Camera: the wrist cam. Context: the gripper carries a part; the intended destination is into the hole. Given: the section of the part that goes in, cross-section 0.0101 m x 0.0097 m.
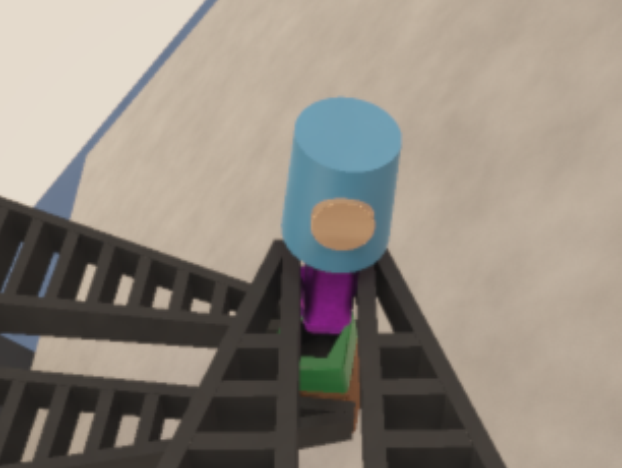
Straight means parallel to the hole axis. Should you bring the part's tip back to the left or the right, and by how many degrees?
The right, 12.7°
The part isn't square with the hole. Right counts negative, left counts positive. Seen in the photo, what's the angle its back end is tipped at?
-12.7°
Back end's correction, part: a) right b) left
b
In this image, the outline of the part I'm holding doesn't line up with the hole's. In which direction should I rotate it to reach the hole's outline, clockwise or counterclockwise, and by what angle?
Clockwise, 9.3°.
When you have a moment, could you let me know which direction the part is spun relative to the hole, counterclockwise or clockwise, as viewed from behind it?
Counterclockwise
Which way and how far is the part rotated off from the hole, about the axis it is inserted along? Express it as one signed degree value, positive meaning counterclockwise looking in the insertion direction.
+9.3°
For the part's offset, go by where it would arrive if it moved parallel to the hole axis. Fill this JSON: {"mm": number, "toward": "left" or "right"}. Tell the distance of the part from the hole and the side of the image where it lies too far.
{"mm": 2.7, "toward": "right"}
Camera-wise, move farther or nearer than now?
Farther
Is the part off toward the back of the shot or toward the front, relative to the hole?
Toward the front
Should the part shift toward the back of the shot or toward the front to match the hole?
Toward the back
